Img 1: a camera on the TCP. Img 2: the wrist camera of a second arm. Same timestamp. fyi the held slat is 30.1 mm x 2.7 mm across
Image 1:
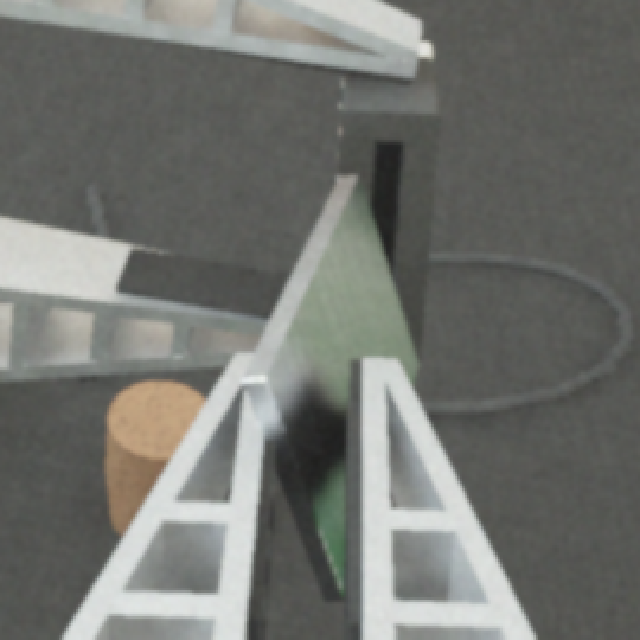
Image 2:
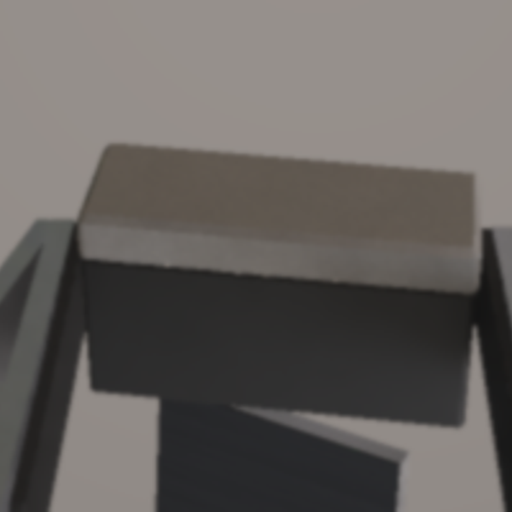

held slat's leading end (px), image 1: [380, 273]
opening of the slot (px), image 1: [382, 242]
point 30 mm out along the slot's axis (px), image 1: [387, 379]
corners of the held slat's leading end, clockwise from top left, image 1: [339, 176], [359, 173], [419, 364], [400, 366]
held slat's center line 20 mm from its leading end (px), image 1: [345, 364]
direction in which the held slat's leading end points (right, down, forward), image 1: [0.22, -0.42, 0.88]
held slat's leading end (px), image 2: [280, 416]
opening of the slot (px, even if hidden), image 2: [282, 364]
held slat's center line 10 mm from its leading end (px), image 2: [276, 492]
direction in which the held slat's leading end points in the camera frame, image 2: [0.06, -0.96, -0.26]
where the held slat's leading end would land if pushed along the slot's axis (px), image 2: [281, 367]
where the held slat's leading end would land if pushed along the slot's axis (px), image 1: [379, 242]

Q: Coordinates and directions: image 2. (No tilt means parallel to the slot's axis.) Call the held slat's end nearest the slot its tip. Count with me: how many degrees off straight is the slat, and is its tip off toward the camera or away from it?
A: 13 degrees, away from the camera.

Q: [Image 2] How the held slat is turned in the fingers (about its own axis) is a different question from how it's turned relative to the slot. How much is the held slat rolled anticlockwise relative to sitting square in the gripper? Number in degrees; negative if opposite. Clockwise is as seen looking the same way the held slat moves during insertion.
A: 19

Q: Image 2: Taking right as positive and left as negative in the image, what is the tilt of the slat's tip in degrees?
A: 2°

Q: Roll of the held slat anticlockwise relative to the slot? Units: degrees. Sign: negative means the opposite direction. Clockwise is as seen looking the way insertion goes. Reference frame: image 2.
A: 19

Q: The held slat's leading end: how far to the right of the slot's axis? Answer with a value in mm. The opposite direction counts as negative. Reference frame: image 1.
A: 0

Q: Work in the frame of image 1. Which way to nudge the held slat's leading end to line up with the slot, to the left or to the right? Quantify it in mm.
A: 0 mm
